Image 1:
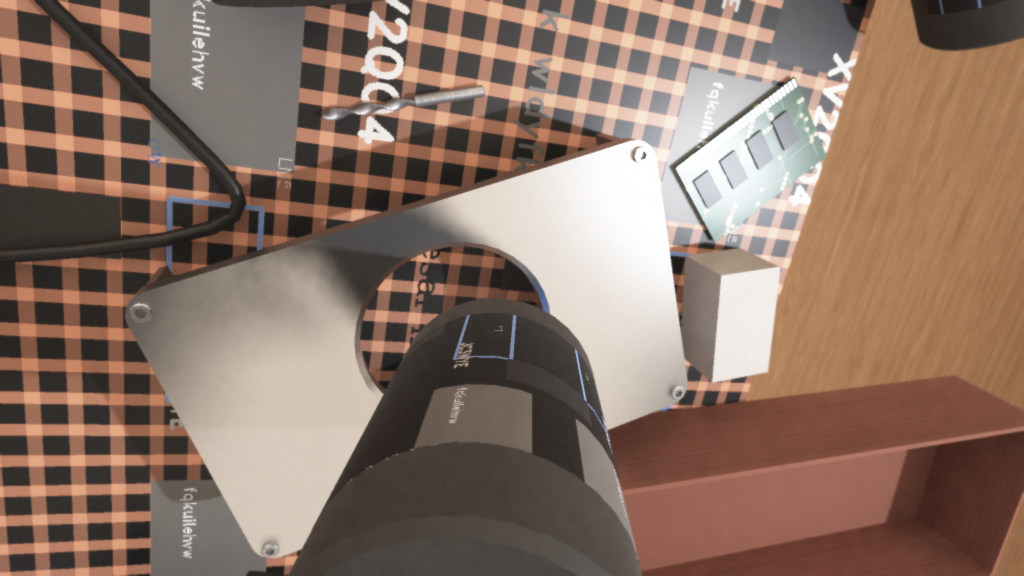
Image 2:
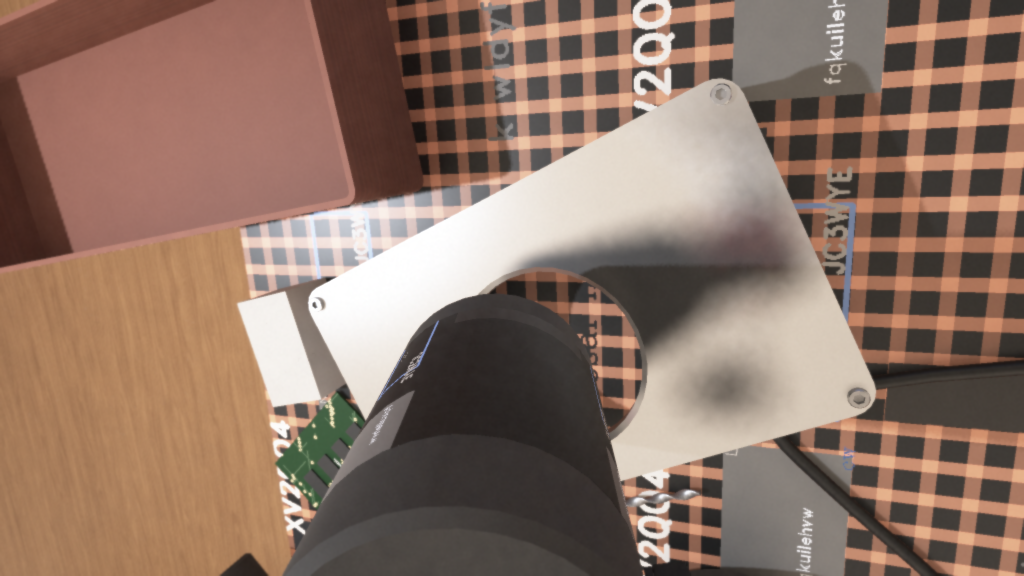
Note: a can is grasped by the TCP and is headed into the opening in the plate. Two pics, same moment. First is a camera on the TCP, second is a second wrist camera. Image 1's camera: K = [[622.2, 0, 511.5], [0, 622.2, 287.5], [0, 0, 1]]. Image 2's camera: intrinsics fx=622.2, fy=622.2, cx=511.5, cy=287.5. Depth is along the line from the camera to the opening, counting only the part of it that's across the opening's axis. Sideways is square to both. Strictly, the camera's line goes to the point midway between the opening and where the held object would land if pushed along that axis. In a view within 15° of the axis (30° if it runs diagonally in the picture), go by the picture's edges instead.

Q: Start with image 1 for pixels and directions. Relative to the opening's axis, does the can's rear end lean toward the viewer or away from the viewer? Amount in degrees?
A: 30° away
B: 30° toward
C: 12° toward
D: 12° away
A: C
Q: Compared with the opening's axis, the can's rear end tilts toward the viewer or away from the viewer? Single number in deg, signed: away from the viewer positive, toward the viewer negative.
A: -12
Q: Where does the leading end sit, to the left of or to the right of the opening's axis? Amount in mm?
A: Right, 4.3 mm
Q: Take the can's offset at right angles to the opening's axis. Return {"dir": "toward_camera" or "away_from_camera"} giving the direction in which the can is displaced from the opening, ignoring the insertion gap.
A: {"dir": "away_from_camera"}
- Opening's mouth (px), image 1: (457, 338)
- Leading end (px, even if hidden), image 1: (496, 389)
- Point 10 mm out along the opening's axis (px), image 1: (462, 350)
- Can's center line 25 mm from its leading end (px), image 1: (491, 428)
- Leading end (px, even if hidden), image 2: (496, 385)
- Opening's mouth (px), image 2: (547, 363)
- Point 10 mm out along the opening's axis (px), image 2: (538, 374)
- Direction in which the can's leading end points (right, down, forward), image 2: [0.03, -0.27, 0.96]
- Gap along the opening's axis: 30.3 mm
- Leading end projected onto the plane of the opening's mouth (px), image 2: (527, 353)
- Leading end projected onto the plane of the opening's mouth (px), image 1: (475, 348)
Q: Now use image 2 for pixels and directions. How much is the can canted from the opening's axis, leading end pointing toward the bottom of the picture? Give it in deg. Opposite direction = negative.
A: -1
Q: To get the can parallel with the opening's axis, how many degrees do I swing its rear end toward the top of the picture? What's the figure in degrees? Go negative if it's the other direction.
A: 1
